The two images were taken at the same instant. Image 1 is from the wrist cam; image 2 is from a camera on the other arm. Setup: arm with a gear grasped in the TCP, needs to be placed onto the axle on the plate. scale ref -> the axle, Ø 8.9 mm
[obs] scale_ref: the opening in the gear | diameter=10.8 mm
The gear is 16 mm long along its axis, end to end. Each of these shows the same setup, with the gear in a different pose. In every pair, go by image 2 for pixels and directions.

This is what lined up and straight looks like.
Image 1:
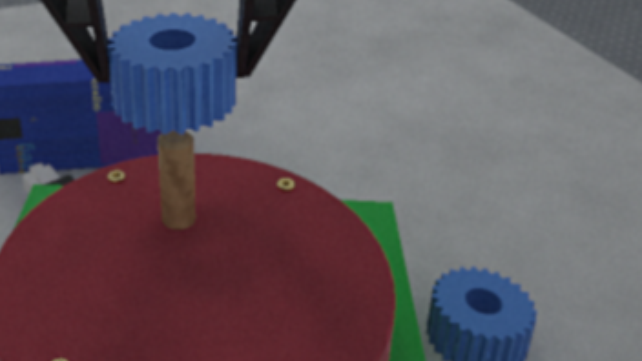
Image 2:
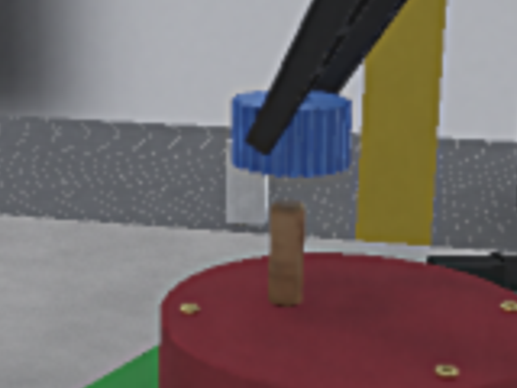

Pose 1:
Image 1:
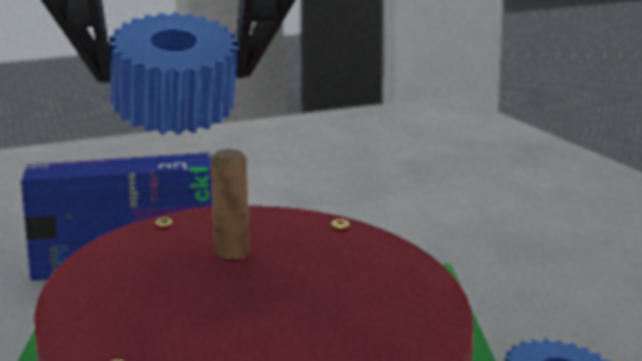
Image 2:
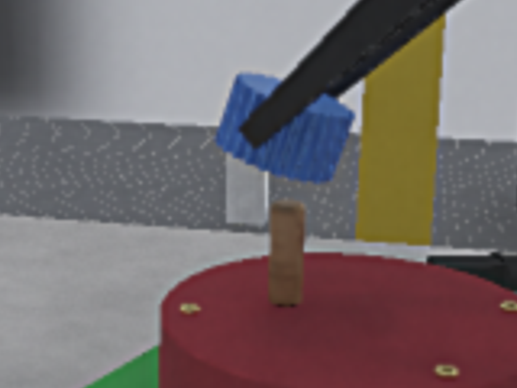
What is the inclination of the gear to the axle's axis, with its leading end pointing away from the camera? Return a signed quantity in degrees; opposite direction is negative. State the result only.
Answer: +2
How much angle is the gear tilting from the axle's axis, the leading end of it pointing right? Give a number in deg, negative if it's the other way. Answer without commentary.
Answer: -17
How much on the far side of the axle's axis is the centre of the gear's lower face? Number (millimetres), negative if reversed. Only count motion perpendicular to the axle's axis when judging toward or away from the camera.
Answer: -12
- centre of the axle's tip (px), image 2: [288, 202]
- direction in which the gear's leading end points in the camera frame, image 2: [-0.29, 0.91, 0.29]
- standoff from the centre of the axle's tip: 14 mm
